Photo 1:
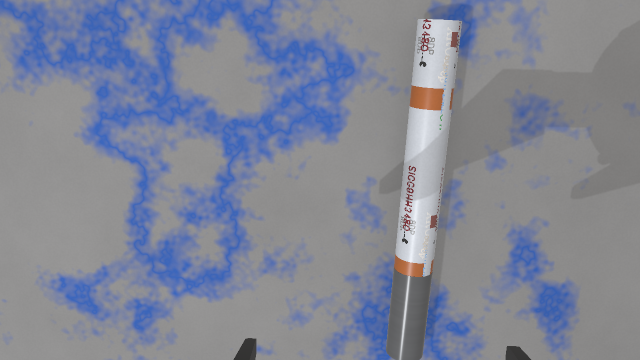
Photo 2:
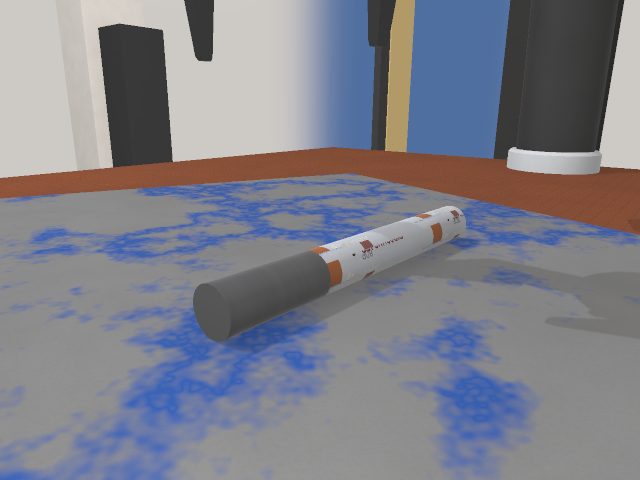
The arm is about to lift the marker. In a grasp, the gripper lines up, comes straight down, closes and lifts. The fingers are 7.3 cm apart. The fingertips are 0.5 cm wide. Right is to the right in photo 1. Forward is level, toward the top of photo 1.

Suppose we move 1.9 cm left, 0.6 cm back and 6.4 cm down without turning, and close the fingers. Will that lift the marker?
No.
